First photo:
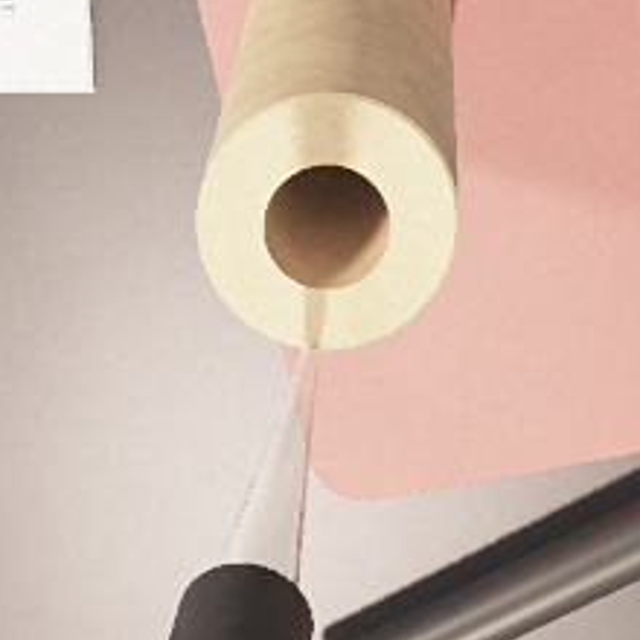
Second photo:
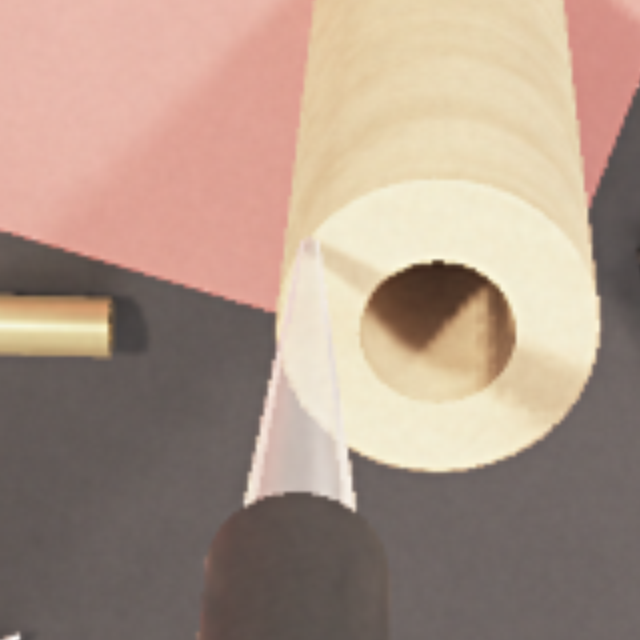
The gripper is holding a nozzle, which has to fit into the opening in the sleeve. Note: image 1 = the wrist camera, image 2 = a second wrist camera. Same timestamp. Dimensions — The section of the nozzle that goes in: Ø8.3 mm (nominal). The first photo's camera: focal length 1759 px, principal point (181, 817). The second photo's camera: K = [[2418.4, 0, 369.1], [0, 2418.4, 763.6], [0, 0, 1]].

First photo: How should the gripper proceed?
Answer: Tilt the nozzle's back end 3.3° right, pivoting on its tip. Move the nozzle 13 mm toward the camera. Then slide it straight in.

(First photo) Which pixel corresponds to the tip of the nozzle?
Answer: (312, 348)

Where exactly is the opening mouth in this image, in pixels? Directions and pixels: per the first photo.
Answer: (326, 228)

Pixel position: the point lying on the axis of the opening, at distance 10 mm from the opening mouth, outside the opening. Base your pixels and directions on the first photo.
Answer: (322, 267)

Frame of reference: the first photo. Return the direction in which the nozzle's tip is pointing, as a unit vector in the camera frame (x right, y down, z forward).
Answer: [0.16, -0.63, 0.76]

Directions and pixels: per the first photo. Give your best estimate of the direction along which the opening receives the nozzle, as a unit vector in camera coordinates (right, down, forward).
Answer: [0.11, -0.64, 0.76]

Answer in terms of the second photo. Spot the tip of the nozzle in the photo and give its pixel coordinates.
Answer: (309, 246)

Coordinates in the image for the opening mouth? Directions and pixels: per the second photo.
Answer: (437, 333)

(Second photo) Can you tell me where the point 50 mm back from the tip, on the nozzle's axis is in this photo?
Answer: (298, 546)

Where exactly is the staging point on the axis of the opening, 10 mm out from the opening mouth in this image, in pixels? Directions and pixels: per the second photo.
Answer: (437, 390)

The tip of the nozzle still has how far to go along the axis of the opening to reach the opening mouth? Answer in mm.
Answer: 0 mm

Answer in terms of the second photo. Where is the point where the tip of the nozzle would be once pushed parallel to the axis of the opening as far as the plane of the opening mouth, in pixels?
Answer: (309, 245)

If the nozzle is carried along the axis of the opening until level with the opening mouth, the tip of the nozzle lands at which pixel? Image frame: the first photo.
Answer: (312, 347)
